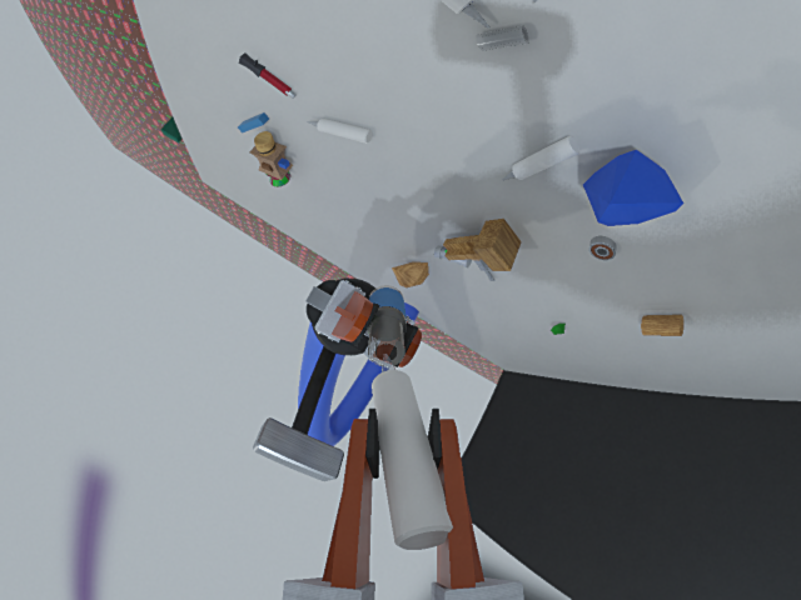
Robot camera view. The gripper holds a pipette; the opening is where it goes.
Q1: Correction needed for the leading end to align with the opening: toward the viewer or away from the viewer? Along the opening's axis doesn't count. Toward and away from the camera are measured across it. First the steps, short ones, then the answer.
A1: Leading end at (385, 355), opening at (386, 352)
Gap along the axis ≈ 10.2 mm
Pushed straight in, it lands at (385, 341)
Its miss has a component of 10.6 px toward the viewer
Scale that way ≈ 1.82 px/mm
Offset = 10.6 / 1.82 = 5.8 mm
=> away
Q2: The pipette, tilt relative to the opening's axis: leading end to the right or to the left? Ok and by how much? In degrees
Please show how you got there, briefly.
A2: Leading end at (385, 355)
50 mm back along its center line: (405, 448)
If it were straight, that would be at (385, 450)
The difference has a component of 19.1 px to the right
At about 3.37 px/mm, that's 19.1 / 3.37 = 5.7 mm
Its tail end leans asin(5.7 / 50) = 7° that way, so its leading end points to the left
=> left, 7 degrees
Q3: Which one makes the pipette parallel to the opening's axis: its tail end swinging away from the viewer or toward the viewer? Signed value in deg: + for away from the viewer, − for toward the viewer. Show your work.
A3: Leading end at (385, 355)
50 mm back along its center line: (405, 448)
If it were straight, that would be at (385, 450)
The difference has a component of 0.6 px toward the viewer
At about 1.96 px/mm, that's 0.6 / 1.96 = 0.3 mm
Its tail end leans asin(0.3 / 50) = 0° that way
=> 0
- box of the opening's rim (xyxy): [375, 343, 397, 361]
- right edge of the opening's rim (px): (397, 352)
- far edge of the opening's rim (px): (386, 361)
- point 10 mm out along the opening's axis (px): (386, 365)
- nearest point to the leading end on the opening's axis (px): (386, 365)
